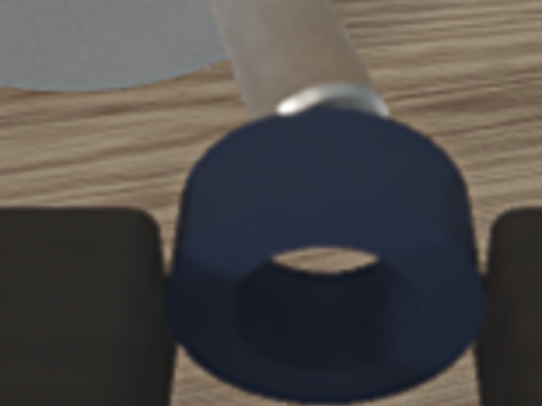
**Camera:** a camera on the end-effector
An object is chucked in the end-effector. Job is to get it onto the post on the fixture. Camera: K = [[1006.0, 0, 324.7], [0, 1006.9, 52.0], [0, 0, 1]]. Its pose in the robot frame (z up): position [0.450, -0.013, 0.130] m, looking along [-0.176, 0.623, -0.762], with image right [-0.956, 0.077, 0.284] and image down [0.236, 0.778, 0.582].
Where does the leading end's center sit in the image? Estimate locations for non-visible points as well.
(325, 213)

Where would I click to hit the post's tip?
(329, 141)

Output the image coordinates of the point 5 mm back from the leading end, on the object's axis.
(325, 282)

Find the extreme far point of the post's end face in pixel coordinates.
(344, 178)

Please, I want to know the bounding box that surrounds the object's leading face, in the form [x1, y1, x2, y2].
[180, 103, 469, 306]

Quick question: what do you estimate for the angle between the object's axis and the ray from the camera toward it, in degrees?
46

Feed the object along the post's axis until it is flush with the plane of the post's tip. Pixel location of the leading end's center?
(297, 145)

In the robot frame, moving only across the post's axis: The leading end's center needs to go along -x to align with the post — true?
Yes

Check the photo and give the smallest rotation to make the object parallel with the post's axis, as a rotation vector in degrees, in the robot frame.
[-1, -16, 0]

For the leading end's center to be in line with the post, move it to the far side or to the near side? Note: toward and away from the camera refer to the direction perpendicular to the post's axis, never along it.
Far side

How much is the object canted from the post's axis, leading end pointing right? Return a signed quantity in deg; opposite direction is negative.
16

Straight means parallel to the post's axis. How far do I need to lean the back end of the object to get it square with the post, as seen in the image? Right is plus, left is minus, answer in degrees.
16°

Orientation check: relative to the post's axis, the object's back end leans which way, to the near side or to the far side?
Near side

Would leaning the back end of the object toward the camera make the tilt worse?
Yes

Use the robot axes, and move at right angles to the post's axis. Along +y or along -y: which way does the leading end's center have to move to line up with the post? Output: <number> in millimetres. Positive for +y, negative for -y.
0
